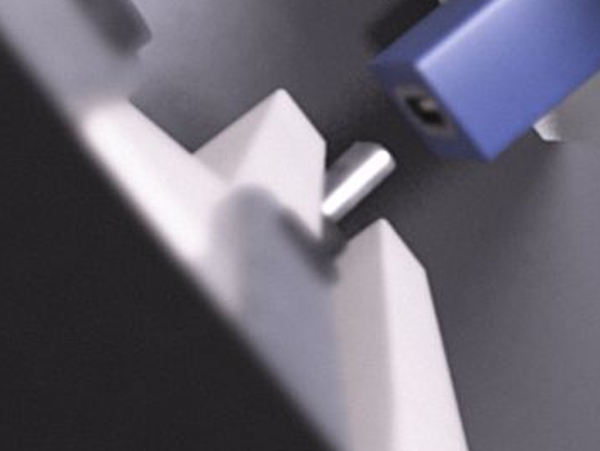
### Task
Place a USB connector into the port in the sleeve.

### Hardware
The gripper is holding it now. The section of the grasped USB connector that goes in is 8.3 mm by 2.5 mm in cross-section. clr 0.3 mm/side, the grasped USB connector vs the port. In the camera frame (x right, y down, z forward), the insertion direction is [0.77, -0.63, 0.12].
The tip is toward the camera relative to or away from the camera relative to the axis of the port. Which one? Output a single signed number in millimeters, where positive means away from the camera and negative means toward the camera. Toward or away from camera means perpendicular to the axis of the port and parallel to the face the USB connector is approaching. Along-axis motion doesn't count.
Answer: 0
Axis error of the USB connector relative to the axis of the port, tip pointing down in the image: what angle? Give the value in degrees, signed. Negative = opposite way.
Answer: -3
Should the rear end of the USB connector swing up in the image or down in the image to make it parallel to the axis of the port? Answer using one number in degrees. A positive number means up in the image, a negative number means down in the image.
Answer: 3
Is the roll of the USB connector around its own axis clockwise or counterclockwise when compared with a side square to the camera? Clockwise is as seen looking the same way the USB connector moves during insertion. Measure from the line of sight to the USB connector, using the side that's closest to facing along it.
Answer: clockwise
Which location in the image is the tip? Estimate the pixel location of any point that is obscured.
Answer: (377, 152)
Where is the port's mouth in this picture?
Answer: (425, 111)
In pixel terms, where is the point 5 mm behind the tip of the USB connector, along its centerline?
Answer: (332, 194)
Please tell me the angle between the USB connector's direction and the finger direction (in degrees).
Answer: 74 deg
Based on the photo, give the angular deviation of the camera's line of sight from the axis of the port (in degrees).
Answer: 78 deg
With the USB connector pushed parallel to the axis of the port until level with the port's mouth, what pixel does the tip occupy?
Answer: (426, 112)
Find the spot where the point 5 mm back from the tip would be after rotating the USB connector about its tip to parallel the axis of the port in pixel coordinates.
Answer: (329, 192)
